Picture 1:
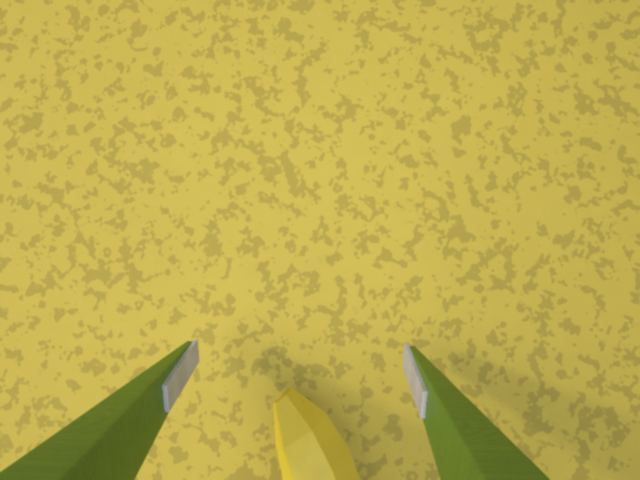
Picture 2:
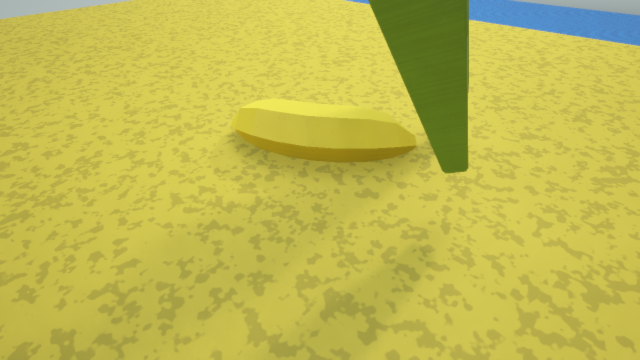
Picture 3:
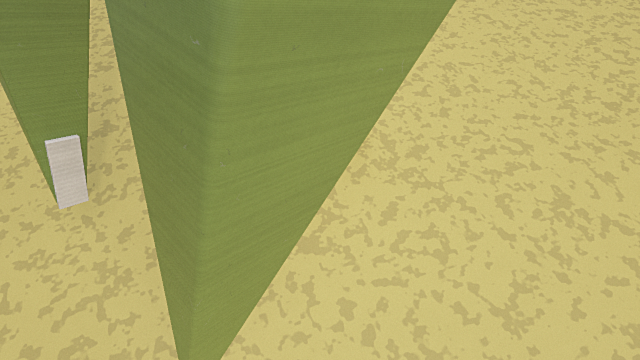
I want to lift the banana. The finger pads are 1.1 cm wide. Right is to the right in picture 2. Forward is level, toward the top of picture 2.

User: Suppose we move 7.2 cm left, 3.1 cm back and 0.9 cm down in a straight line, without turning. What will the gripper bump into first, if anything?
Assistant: The banana
